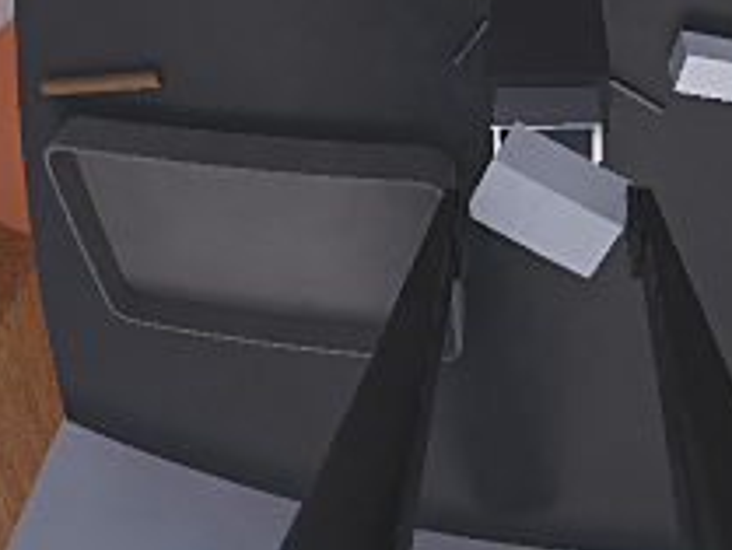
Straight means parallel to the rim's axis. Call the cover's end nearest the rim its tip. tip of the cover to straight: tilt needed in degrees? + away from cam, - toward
-10°
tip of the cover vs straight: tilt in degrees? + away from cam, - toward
+10°
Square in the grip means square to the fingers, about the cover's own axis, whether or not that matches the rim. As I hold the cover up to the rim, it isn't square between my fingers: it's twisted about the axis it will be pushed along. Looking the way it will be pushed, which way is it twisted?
Clockwise
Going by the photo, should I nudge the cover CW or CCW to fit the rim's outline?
Nudge it 25° CCW.
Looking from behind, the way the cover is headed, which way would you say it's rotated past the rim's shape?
Clockwise.
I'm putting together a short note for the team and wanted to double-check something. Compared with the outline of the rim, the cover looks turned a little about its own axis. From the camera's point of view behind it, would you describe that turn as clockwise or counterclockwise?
Clockwise
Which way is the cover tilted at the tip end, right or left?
Right
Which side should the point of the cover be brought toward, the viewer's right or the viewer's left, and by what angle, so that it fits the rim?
The viewer's left, 13°
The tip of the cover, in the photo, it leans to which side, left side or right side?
right
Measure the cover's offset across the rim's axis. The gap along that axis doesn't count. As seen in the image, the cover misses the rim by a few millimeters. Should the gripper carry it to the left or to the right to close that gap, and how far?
To the left, 3.0 mm
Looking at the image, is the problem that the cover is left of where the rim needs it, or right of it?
It's right of it.
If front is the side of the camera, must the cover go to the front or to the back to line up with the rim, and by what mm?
To the back, 2.5 mm.
